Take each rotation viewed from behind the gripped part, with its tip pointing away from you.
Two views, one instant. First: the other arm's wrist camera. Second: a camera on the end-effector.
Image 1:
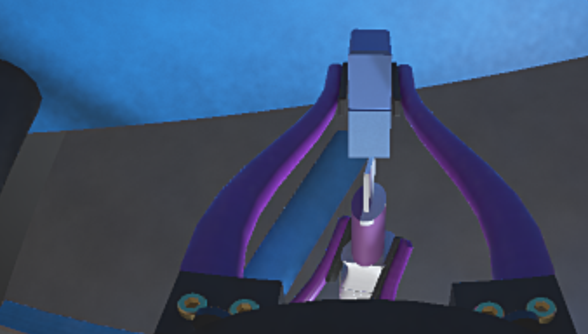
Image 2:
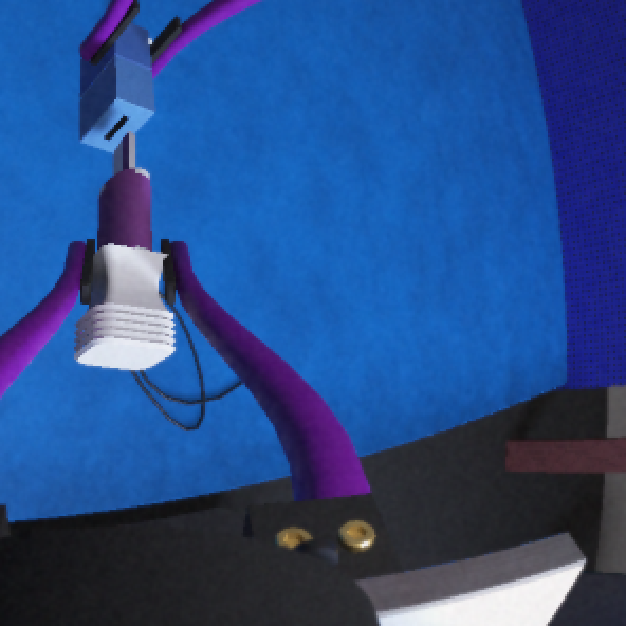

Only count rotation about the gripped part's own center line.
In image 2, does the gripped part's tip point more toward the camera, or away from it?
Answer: away
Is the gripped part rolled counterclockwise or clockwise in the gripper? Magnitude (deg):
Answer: 23° clockwise
